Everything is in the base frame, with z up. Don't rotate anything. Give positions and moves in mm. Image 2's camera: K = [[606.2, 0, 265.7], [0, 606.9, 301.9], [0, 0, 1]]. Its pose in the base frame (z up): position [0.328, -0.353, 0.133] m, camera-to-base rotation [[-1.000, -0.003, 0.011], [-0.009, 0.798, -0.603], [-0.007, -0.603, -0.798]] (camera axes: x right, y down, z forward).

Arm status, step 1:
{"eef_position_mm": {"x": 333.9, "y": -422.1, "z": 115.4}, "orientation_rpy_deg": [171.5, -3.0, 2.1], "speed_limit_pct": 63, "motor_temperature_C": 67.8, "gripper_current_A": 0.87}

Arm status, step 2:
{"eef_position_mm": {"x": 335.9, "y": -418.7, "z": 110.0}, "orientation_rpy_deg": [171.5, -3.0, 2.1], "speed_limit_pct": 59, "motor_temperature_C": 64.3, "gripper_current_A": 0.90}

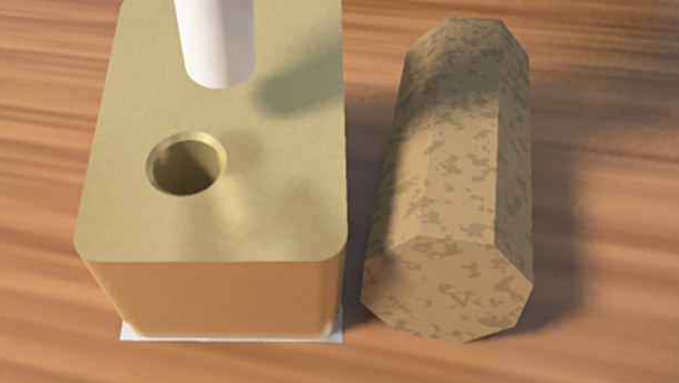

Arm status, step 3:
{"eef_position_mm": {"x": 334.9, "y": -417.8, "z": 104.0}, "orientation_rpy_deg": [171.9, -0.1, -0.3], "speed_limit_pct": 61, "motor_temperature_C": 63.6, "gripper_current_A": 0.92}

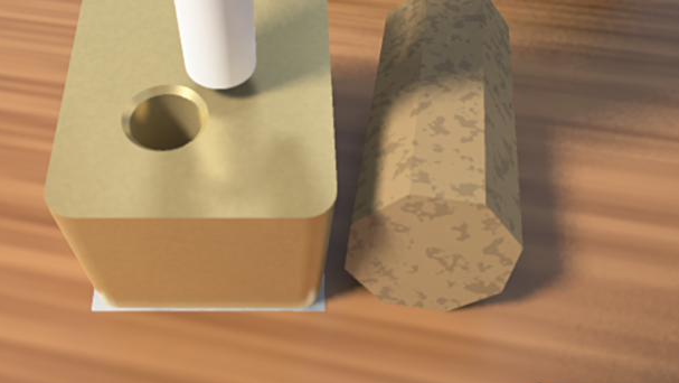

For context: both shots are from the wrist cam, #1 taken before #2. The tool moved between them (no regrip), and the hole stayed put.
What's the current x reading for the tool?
334.9
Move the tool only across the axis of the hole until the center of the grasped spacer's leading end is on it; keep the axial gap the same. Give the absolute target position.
{"x": 341.6, "y": -411.7, "z": 102.8}
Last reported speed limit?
61%
